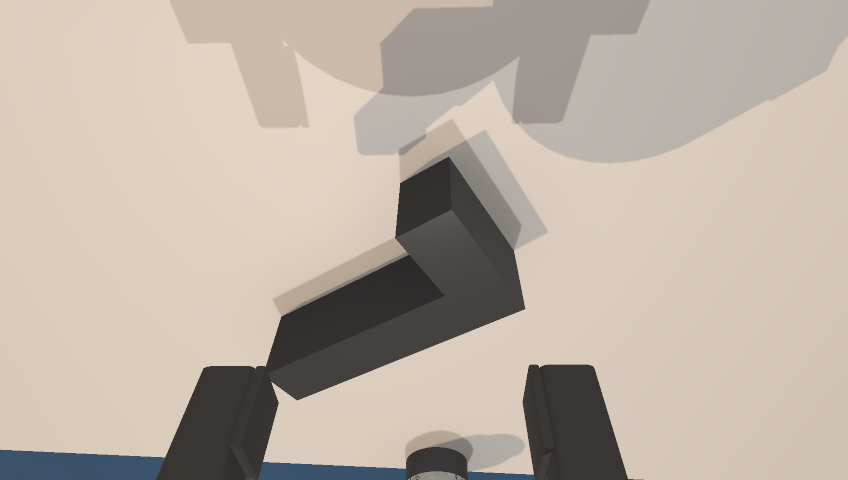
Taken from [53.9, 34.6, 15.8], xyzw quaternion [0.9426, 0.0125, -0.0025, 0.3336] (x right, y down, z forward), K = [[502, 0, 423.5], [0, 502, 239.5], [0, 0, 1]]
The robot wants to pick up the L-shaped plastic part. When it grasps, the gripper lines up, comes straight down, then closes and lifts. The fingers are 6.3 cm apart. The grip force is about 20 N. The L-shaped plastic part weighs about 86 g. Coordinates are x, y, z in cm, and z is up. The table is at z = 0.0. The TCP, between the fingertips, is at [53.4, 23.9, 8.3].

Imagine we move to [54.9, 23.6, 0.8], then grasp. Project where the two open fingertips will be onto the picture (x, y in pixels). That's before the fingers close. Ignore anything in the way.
[362, 217] and [533, 215]

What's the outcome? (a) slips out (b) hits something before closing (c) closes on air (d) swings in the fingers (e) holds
e

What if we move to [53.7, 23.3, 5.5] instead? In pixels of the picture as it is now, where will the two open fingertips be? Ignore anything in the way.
[306, 317] and [517, 316]

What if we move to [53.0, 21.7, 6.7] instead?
[285, 383] and [493, 382]

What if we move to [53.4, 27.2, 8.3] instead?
[246, 288] and [549, 286]

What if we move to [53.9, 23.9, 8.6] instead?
[287, 393] and [544, 392]
